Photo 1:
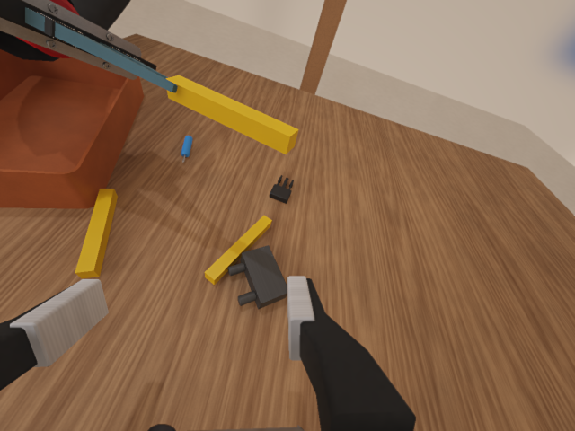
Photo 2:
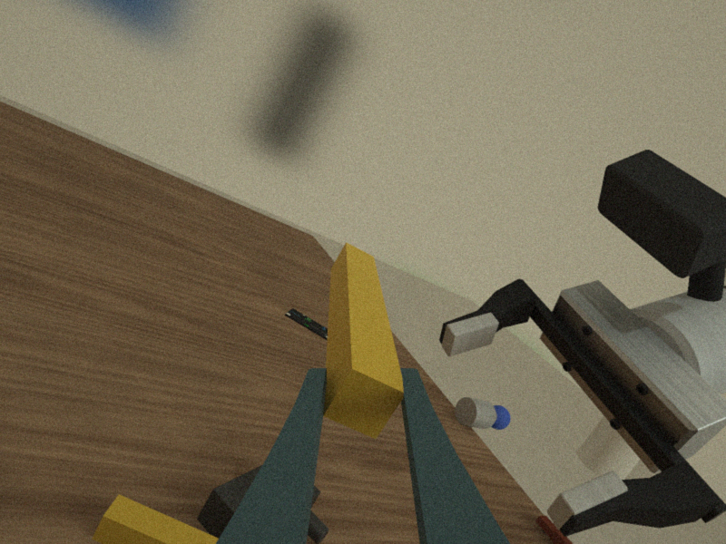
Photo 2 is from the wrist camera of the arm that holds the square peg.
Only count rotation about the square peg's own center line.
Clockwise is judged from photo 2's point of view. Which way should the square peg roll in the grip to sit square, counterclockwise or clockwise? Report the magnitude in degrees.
29° counterclockwise
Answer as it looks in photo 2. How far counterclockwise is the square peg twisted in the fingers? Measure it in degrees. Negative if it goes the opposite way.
-29
